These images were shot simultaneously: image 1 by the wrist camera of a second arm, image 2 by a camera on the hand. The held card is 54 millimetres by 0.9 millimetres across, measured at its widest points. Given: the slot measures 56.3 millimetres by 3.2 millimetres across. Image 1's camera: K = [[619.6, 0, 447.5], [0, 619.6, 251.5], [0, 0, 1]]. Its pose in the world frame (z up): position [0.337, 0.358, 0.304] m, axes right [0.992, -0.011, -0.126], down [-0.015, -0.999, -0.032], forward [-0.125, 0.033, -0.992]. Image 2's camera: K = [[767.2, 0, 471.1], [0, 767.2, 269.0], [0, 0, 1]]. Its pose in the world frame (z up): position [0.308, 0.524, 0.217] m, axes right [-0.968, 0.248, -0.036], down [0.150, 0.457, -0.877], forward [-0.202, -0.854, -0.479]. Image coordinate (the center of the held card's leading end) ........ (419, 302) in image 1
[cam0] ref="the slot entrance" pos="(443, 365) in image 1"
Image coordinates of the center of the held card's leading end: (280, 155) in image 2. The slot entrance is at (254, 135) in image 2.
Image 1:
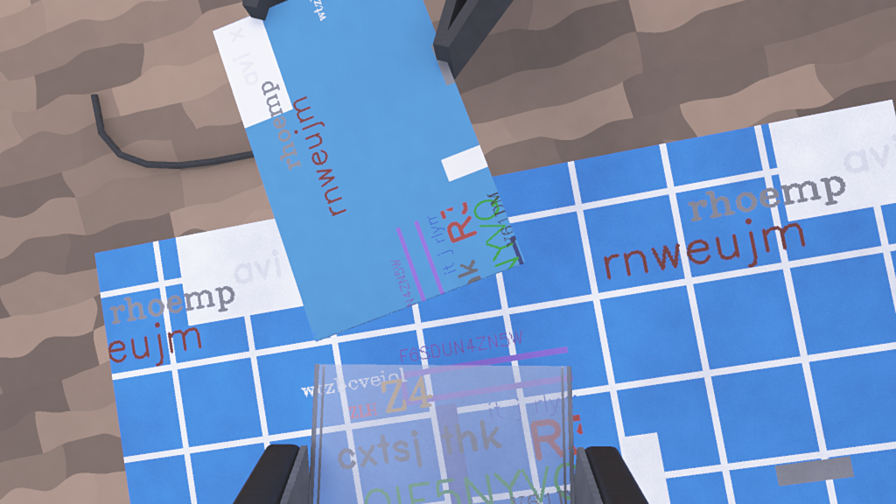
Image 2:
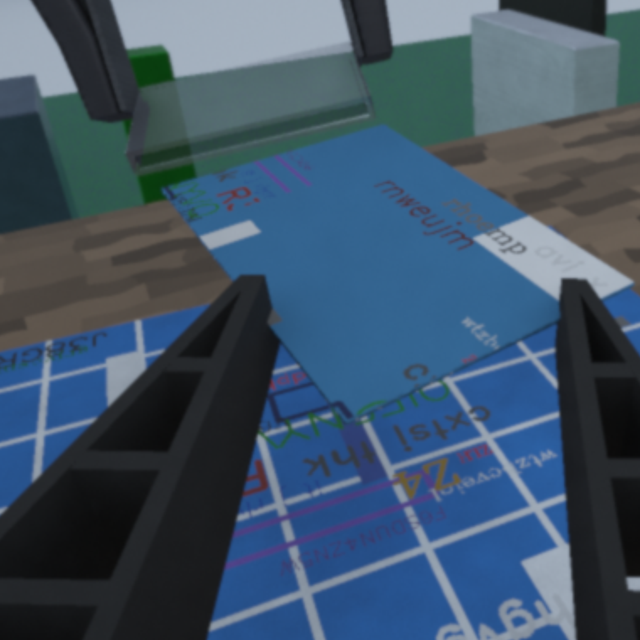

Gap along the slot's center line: 14.7 mm
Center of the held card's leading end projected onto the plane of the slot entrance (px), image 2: (276, 127)
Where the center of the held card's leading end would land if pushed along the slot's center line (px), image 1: (418, 364)
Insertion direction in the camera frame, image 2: [-0.25, -0.58, 0.77]

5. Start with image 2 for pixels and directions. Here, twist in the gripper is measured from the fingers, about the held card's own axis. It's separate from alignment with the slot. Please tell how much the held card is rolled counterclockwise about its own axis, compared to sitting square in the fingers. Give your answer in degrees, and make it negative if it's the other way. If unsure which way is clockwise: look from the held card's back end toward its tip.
2

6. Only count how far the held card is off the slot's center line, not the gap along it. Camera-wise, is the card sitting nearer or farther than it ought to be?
nearer
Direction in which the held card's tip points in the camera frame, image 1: [0.34, 0.93, -0.15]
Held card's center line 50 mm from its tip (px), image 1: (352, 116)
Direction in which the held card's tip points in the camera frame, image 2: [-0.57, -0.44, 0.69]
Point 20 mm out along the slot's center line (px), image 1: (443, 281)

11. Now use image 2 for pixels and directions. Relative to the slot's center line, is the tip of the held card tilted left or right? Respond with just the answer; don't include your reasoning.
Left

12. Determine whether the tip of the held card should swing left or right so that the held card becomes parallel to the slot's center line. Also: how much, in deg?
Right, 20°

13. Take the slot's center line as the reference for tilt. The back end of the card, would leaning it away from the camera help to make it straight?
Yes

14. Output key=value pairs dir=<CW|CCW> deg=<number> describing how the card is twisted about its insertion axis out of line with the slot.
dir=CW deg=7

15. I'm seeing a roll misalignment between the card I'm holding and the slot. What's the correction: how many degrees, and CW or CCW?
7° CCW
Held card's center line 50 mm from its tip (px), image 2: (388, 247)

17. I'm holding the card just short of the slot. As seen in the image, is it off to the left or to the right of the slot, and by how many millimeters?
To the right, 5.5 mm

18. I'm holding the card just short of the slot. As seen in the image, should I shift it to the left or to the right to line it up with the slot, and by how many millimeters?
To the left, 5.5 mm

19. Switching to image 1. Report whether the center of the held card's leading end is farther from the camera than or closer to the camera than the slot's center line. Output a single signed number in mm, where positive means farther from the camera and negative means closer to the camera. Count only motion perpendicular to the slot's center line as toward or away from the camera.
-0.6
